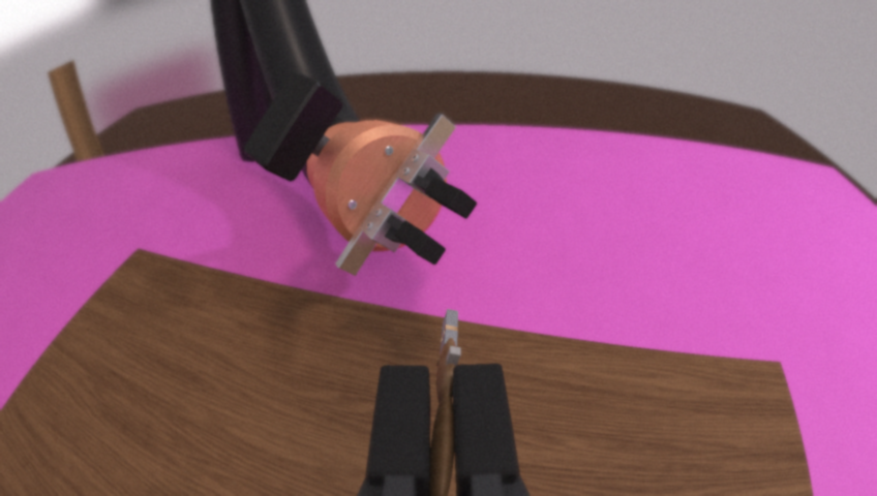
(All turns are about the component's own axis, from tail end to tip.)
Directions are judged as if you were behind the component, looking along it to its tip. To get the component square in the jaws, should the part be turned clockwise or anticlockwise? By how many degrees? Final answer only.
Anticlockwise, 13.5°

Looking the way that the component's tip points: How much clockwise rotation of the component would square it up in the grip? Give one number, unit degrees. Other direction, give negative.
-13.5
